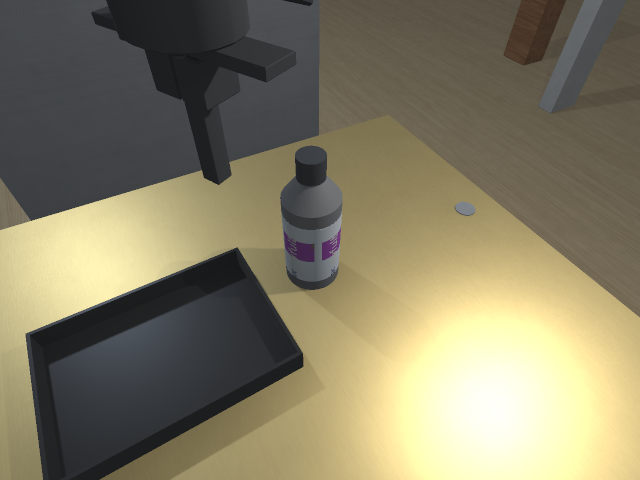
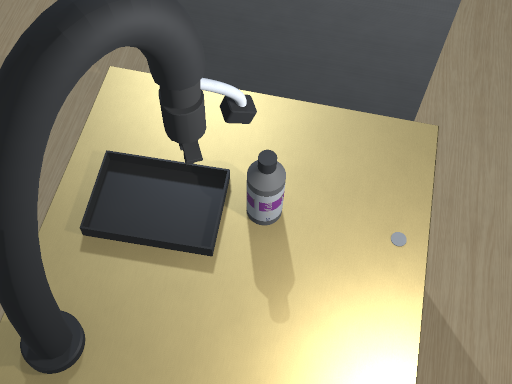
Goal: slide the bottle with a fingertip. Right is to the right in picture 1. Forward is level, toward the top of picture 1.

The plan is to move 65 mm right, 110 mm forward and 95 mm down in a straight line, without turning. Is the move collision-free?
No.
